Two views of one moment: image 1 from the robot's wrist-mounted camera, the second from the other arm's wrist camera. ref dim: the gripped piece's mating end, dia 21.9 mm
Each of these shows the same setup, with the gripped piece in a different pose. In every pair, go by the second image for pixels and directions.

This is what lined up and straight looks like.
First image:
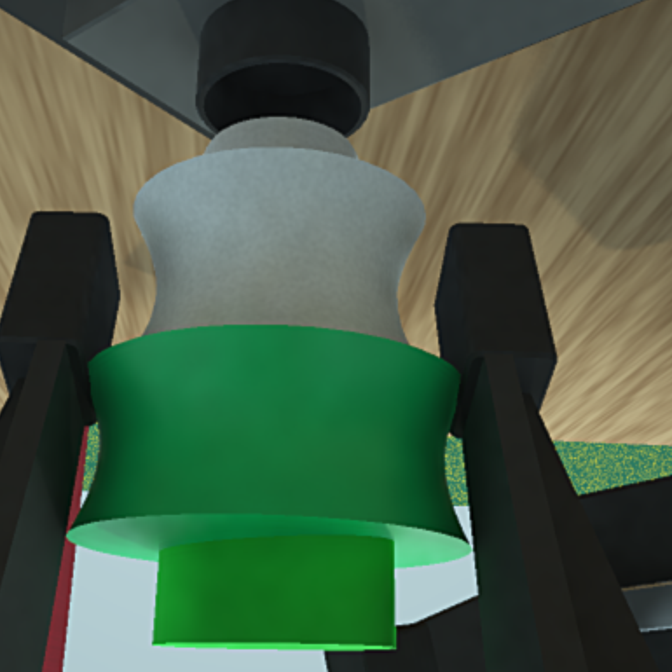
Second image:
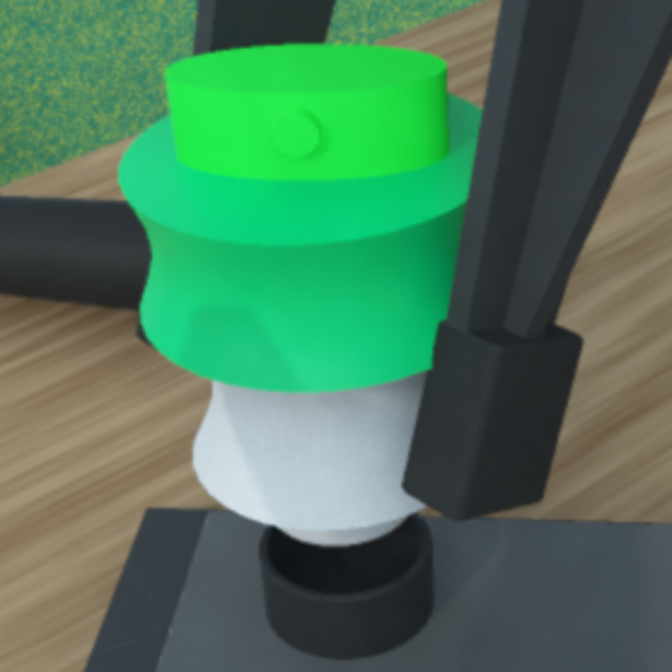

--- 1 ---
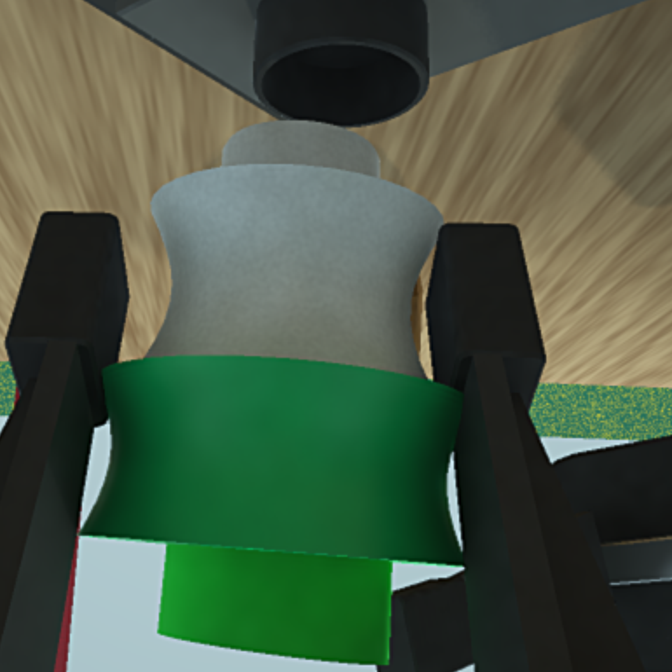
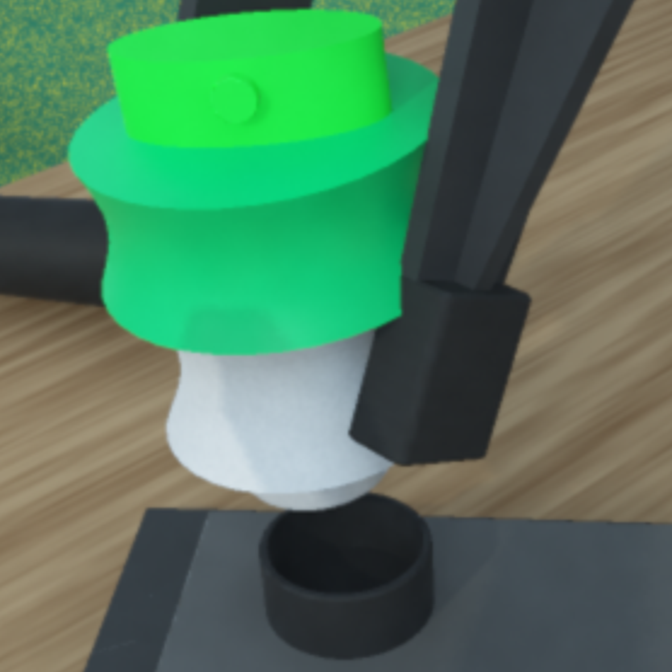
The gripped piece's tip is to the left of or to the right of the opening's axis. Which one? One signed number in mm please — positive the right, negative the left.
-2.9
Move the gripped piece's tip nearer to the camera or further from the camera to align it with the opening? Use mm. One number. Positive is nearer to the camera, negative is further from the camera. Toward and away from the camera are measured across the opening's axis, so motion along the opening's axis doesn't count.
4.6
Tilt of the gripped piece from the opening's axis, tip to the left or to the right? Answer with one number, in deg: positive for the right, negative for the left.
4
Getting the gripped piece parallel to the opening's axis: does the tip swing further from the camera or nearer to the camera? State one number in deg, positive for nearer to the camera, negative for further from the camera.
0
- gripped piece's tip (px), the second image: (317, 465)
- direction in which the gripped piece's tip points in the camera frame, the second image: [0.13, 0.83, 0.55]

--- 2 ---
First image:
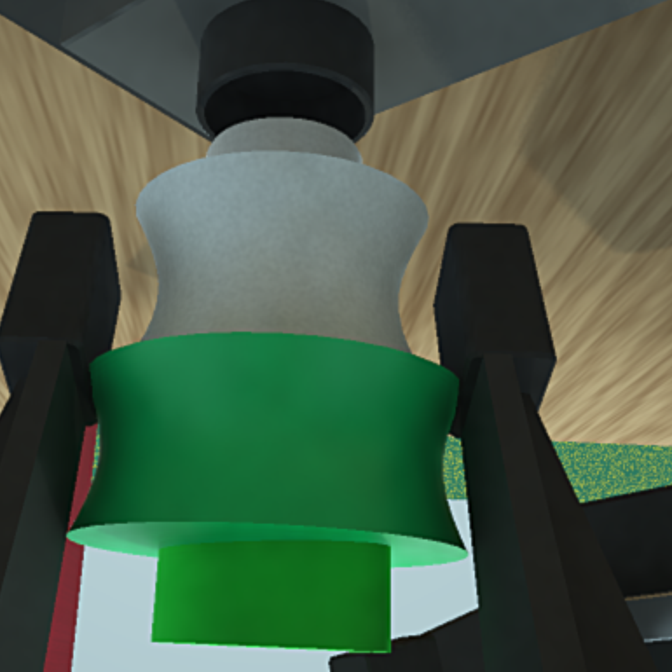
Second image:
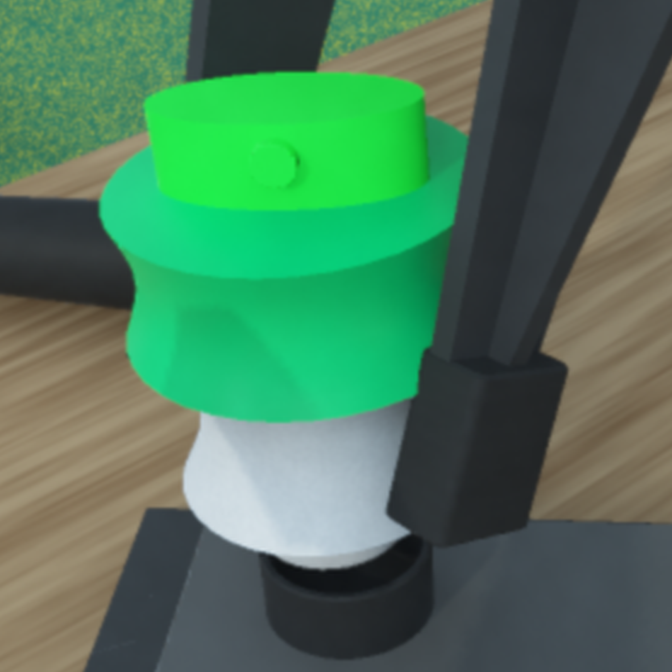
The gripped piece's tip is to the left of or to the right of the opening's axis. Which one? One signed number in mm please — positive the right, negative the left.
-1.4
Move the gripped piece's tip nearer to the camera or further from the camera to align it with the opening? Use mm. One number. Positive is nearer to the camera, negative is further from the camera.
-1.3
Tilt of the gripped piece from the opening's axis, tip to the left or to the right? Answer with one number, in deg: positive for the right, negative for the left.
1
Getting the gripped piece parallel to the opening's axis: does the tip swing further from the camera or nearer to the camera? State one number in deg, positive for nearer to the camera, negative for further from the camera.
0
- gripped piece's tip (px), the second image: (332, 520)
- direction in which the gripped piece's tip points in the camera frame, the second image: [0.09, 0.82, 0.56]

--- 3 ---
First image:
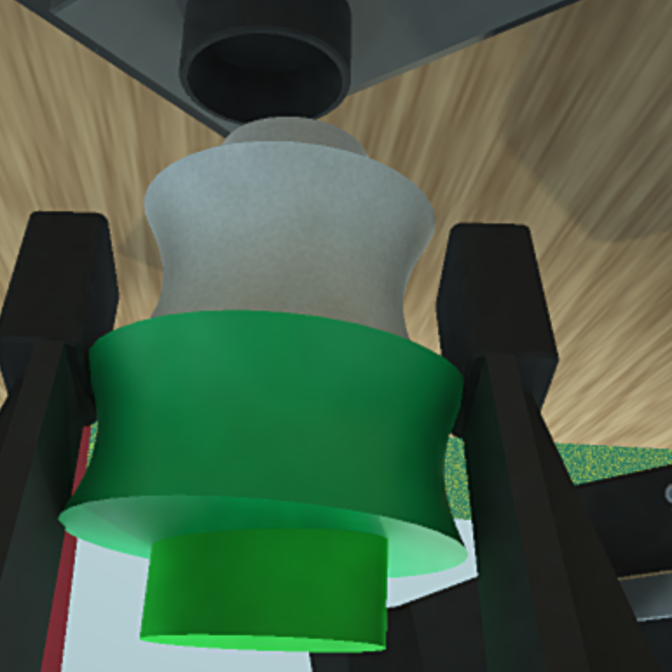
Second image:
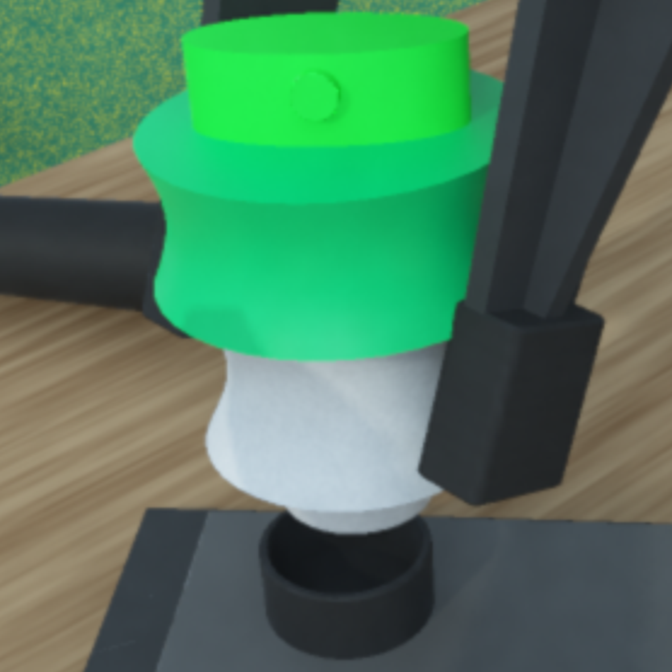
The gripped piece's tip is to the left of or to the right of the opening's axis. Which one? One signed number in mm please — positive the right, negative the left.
2.5
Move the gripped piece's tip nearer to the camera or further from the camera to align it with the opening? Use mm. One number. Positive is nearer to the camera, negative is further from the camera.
-4.1
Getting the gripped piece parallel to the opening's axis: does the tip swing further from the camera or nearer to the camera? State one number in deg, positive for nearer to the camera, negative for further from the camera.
-3
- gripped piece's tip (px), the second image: (358, 488)
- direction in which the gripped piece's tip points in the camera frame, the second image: [0.07, 0.86, 0.51]

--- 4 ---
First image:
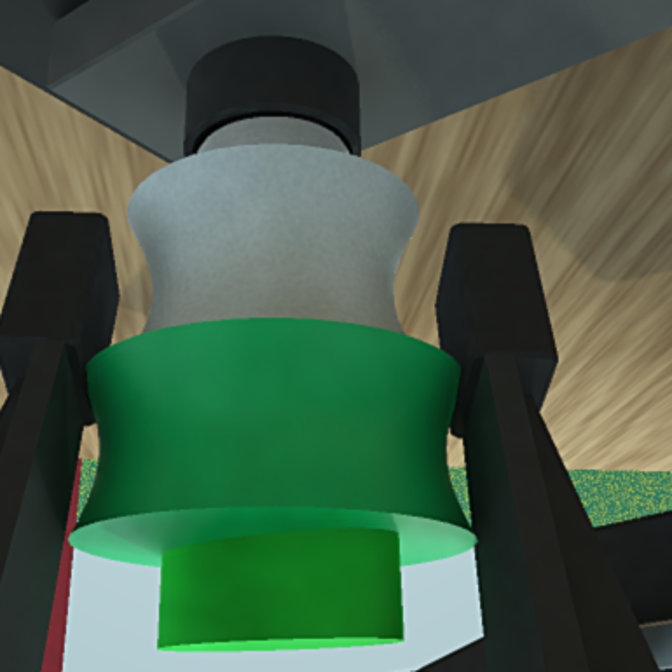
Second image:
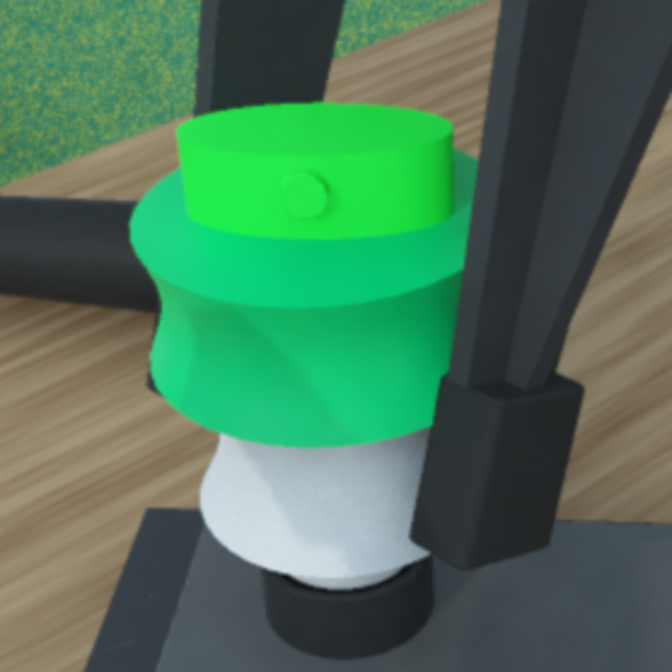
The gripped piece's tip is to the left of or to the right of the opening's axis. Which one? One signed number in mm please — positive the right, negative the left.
0.1
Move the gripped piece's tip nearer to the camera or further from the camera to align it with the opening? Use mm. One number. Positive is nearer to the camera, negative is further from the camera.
-0.1
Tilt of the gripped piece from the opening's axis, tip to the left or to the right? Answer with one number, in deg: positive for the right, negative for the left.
0
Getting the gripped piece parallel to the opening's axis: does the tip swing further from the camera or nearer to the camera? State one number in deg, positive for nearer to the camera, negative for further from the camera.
0
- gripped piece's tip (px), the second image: (345, 541)
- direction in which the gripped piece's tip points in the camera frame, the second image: [0.06, 0.83, 0.56]

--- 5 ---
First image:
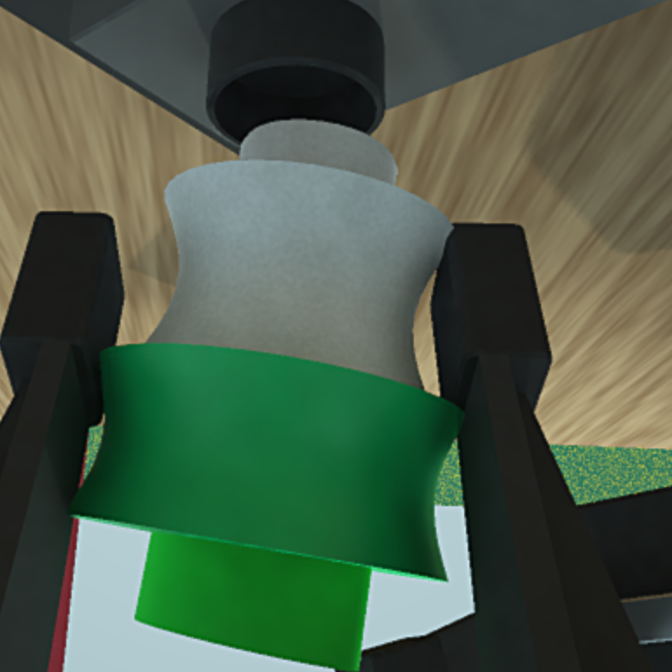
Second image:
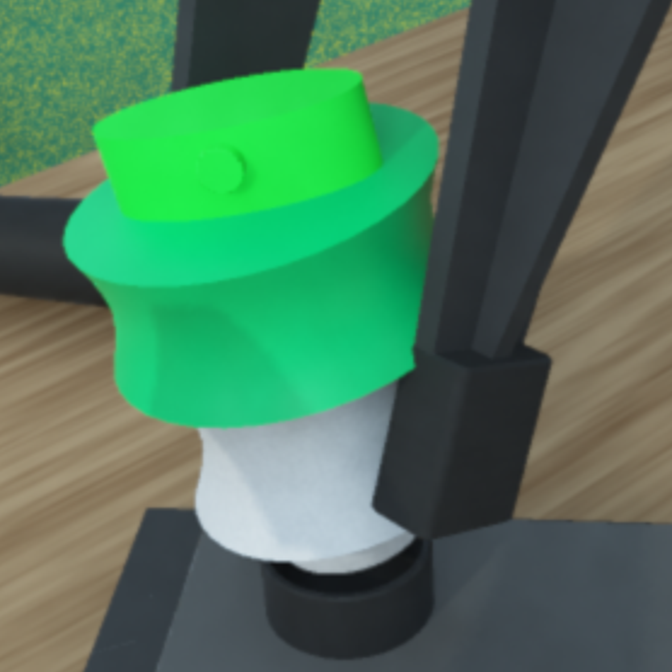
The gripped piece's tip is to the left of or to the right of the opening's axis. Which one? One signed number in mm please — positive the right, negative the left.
1.3
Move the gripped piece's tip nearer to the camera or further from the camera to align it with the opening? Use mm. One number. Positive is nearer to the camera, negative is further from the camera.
-3.6
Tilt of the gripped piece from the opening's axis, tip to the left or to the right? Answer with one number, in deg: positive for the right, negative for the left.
10
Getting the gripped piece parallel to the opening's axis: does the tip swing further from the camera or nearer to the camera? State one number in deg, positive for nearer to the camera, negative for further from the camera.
-2
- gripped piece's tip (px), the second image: (352, 524)
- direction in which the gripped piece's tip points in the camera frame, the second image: [0.24, 0.82, 0.52]
